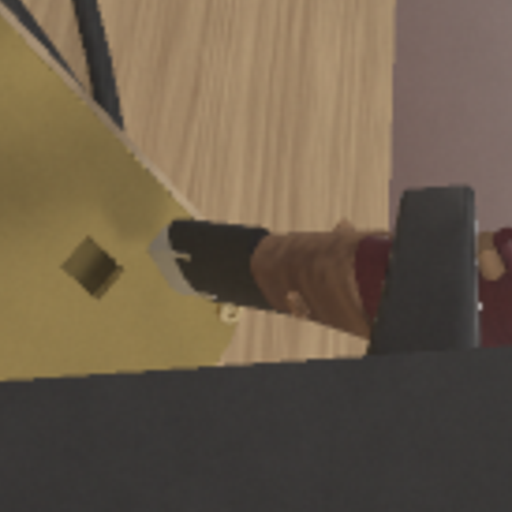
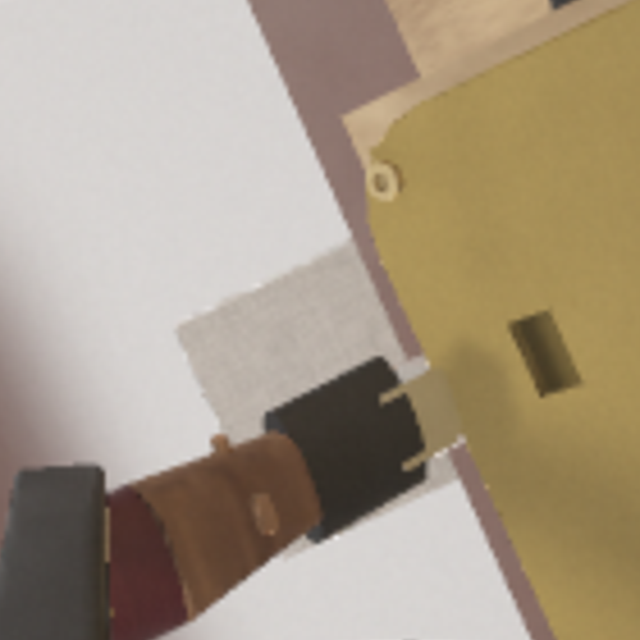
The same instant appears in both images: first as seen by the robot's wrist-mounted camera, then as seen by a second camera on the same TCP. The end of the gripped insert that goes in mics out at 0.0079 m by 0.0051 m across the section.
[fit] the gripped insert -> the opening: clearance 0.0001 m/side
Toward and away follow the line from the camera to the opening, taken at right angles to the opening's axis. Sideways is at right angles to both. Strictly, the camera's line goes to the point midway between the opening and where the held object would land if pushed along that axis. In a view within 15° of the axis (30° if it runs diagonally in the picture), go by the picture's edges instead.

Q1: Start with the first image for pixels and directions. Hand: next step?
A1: Swing the gripped insert's back end 16° down in the image and 3° closer to the camera, pivoting on its leading end. Turn it 11° counterclockwise, as seen from its back end. Move the gripped insert 6.3 mm down in the image and 1.7 mm closer to the camera. Then push it straight in.

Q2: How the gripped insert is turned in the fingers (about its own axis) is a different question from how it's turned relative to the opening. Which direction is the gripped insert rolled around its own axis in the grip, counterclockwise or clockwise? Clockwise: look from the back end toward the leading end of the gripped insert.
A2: counterclockwise

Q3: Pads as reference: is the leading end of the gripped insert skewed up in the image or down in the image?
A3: down
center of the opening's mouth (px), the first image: [93, 268]
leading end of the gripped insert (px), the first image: [166, 256]
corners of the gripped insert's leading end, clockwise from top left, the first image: [164, 226], [187, 262], [169, 285], [145, 249]
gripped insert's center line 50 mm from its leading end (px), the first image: [493, 303]
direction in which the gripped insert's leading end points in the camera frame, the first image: [-0.80, -0.07, 0.59]
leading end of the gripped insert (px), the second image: [440, 397]
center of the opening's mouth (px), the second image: [545, 353]
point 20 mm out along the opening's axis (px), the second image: [430, 430]
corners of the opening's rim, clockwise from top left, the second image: [506, 323], [549, 309], [583, 384], [540, 397]
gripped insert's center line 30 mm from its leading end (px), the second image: [197, 531]
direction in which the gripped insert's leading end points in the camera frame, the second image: [0.83, -0.42, 0.37]
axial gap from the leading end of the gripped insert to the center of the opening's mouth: 9.1 mm
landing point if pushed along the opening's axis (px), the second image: [491, 364]
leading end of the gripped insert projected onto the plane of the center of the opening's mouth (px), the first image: [129, 233]
